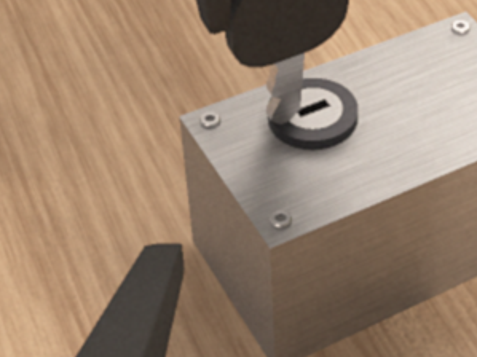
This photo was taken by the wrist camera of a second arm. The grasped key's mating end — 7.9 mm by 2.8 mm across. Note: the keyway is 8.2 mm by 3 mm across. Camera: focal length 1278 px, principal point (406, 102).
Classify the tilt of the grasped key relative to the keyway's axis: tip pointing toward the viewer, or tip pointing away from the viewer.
Away
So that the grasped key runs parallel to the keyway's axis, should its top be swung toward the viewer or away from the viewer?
Away
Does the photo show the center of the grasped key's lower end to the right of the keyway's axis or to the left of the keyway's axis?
Left
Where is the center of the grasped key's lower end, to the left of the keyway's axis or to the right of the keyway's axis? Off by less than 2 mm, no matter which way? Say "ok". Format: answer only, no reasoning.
Left
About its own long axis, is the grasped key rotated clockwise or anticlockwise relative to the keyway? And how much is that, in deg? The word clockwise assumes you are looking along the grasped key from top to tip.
0°
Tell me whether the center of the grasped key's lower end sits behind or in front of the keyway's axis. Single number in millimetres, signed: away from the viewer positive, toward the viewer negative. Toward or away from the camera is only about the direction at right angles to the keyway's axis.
-4
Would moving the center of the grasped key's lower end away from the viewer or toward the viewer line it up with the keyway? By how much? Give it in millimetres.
Away, 4 mm
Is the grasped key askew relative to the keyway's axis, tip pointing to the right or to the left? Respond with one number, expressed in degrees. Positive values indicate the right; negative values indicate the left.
-3
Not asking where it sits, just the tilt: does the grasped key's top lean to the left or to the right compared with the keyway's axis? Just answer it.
Right
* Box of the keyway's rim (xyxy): [294, 98, 331, 117]
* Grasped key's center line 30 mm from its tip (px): (287, 32)
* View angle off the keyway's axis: 46°
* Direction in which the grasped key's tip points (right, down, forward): [-0.11, 0.63, 0.77]
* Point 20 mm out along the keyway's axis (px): (312, 44)
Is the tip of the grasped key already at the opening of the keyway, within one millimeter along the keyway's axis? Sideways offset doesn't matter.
Yes
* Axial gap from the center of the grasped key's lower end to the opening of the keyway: 0 mm
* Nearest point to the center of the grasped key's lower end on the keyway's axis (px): (312, 107)
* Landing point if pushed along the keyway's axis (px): (282, 119)
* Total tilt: 8°
